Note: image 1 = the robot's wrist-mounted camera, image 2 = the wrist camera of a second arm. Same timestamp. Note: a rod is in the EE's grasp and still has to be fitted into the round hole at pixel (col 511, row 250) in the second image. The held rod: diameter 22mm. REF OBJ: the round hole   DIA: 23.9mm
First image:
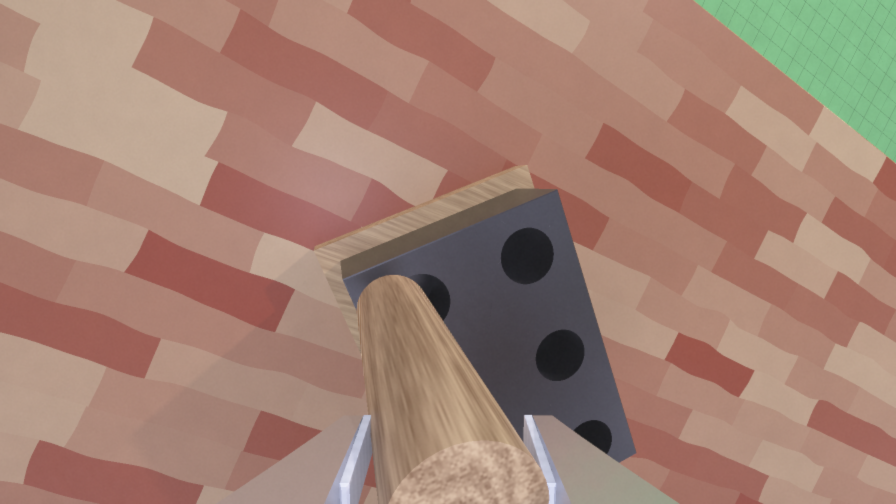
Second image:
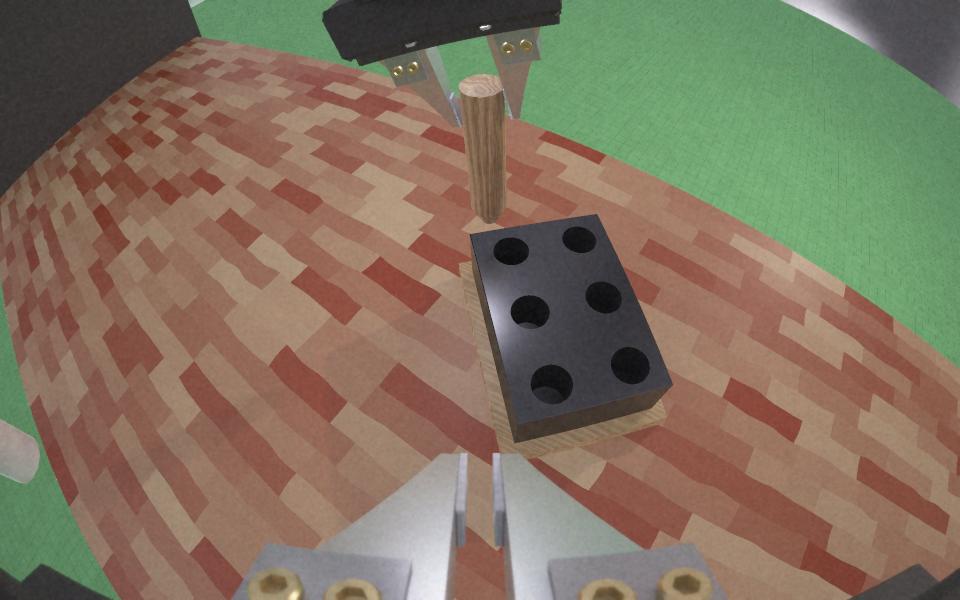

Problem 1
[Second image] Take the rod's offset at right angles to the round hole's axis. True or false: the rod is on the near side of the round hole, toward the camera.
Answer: False
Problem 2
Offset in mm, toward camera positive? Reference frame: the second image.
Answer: -10.5 mm
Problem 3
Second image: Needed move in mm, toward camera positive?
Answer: 10.5 mm
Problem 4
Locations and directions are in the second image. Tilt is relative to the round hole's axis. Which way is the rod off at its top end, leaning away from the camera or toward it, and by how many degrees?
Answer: Toward the camera, 2°
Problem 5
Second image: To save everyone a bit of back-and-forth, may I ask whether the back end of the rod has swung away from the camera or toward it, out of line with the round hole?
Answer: Toward
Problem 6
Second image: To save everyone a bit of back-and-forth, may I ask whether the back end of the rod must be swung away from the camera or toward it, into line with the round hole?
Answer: Away
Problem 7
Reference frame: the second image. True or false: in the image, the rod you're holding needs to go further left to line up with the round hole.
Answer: False
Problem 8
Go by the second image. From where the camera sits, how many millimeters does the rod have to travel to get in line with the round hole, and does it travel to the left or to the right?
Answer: 14.3 mm, to the right
